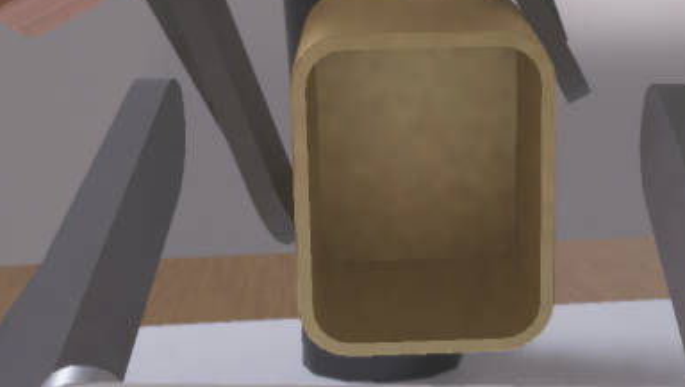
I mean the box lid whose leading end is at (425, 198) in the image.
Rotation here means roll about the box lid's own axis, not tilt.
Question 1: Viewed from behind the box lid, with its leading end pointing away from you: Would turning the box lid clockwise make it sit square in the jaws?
Yes
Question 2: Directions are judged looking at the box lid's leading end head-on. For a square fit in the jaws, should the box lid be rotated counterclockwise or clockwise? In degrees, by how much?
Counterclockwise, 27°
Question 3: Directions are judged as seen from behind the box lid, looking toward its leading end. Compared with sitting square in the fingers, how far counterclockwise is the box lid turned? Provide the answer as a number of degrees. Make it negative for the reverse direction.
27
